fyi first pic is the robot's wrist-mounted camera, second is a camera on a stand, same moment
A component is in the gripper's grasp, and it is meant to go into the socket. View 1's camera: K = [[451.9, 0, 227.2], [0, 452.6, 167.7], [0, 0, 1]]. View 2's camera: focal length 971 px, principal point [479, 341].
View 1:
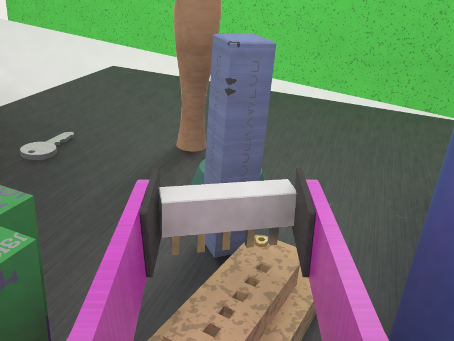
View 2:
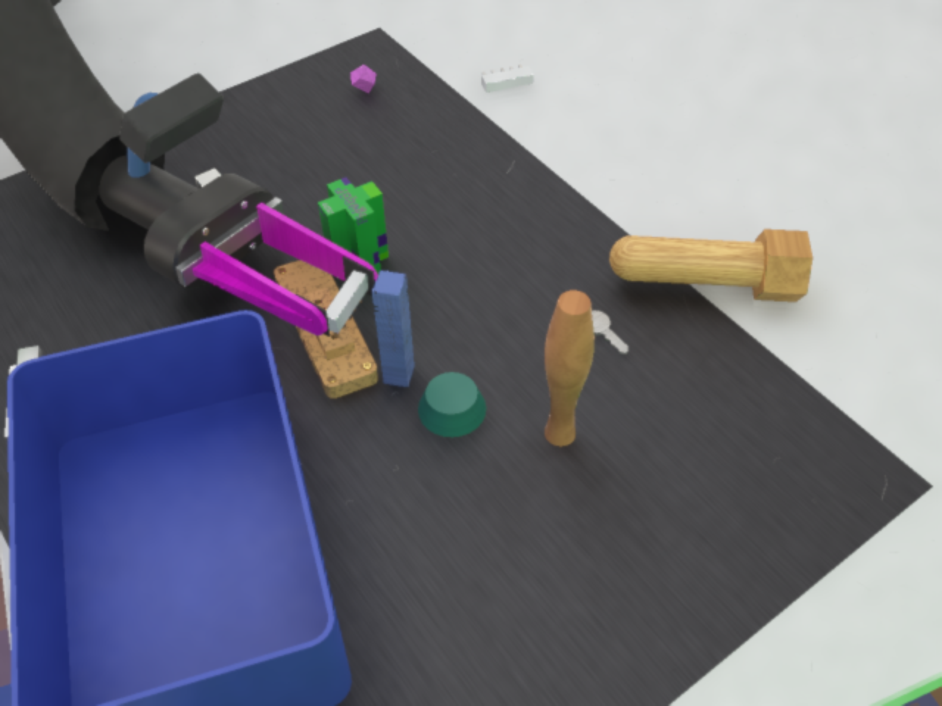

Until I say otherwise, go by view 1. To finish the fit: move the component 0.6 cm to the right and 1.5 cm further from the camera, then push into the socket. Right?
Not yet. That move goes the wrong way. Twist the component 47° anticlockwise, as seen from its top. Move the component 0.6 cm to the right and 1.5 cm nearer to the camera. Then guide it straight in.
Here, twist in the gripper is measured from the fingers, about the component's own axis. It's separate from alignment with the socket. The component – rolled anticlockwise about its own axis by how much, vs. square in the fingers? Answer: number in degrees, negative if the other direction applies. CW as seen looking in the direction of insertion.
14
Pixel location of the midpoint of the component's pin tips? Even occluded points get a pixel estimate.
[224, 247]
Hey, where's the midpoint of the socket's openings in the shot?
[240, 294]
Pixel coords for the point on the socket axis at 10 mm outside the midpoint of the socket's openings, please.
[243, 267]
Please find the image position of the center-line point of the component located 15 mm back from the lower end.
[227, 207]
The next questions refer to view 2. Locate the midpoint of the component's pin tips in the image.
[349, 318]
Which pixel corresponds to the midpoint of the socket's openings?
[326, 318]
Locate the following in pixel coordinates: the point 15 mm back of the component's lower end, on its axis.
[346, 301]
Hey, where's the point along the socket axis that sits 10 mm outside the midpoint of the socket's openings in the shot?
[324, 308]
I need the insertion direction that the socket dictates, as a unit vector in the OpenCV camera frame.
[0.00, 0.64, 0.77]
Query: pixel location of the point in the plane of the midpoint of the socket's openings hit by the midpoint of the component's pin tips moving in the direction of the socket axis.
[350, 324]
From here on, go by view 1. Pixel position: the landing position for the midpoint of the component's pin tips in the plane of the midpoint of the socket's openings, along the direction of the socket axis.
[223, 262]
